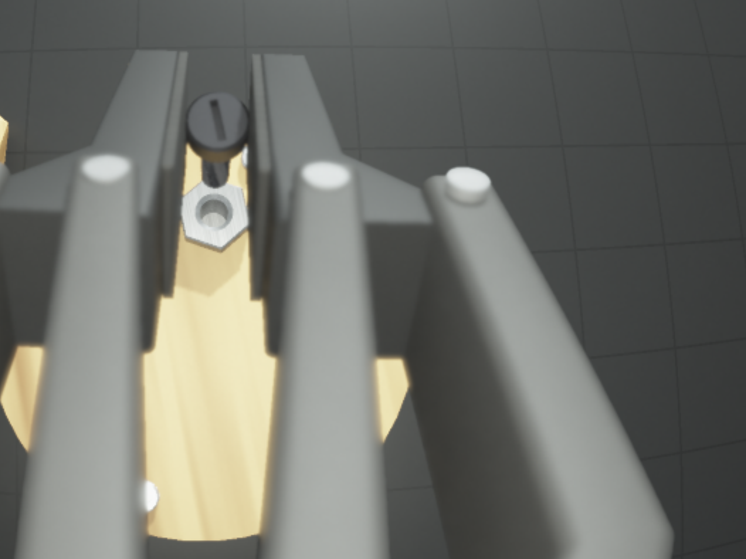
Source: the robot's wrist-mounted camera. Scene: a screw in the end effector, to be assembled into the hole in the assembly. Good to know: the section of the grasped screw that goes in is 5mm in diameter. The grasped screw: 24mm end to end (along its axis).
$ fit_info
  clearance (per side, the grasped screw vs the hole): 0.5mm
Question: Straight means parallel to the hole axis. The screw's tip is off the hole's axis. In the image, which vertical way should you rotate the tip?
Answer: Up
